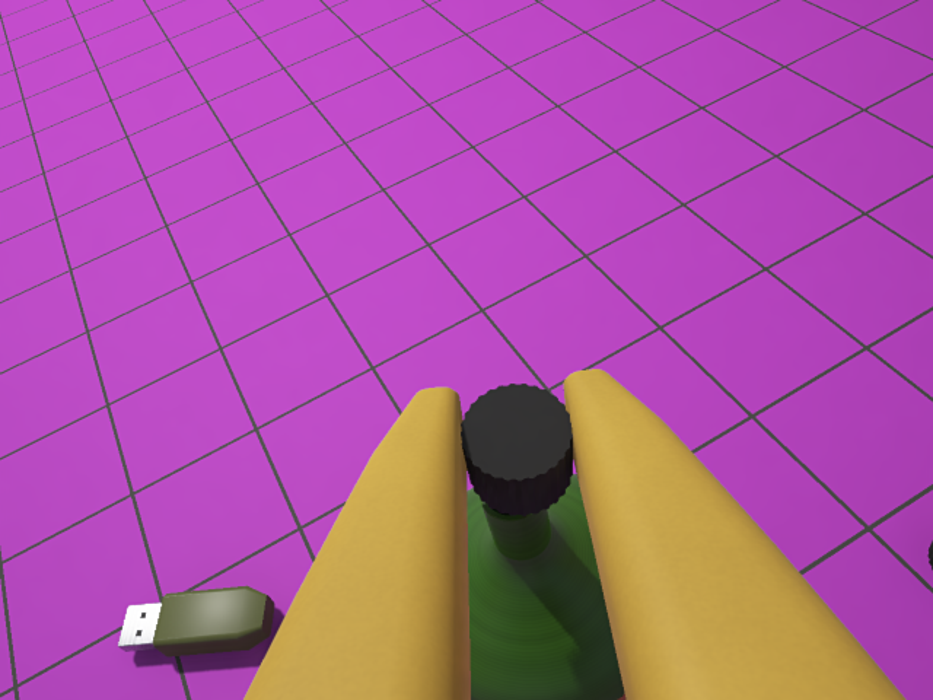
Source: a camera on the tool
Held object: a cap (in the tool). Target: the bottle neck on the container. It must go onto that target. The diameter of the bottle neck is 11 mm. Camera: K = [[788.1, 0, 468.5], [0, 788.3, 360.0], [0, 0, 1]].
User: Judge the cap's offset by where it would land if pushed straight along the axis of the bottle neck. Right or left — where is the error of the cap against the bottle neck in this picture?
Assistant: Right
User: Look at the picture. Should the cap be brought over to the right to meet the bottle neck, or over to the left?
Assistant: left
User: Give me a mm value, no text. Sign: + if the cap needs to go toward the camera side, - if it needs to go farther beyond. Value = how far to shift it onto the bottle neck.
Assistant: -1.3
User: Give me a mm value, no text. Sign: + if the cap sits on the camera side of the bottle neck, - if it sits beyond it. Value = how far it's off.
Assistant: 1.3
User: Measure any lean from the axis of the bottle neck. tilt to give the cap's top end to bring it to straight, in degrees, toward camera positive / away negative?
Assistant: -4.1°
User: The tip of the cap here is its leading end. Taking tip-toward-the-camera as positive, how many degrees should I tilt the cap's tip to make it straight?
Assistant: 4.1 degrees
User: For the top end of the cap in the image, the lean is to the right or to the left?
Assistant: right
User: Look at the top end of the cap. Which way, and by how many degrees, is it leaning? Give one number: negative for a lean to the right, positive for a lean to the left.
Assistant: -3.2°
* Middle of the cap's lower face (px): [520, 467]
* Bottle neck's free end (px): [510, 491]
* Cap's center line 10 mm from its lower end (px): [516, 436]
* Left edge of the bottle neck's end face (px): [479, 499]
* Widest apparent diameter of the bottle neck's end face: 64 px
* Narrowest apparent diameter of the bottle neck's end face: 55 px
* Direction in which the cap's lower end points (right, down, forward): [0.11, 0.59, 0.80]
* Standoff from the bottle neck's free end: 8.7 mm
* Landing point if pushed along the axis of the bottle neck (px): [526, 494]
